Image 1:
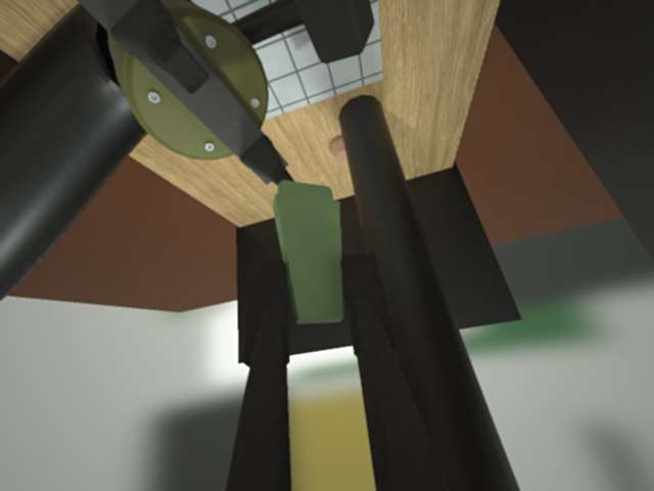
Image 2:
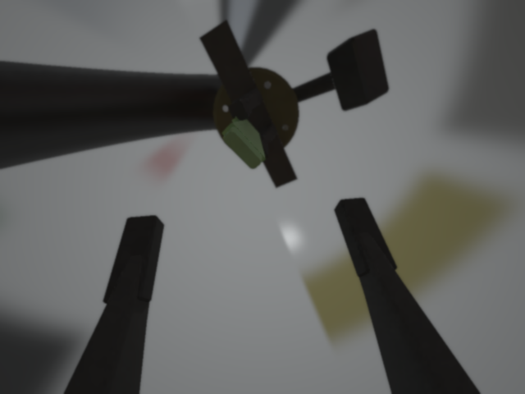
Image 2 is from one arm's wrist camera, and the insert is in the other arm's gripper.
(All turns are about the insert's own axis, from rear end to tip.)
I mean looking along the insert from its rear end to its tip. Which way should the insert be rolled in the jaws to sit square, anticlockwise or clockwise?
anticlockwise

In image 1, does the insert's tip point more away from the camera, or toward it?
away
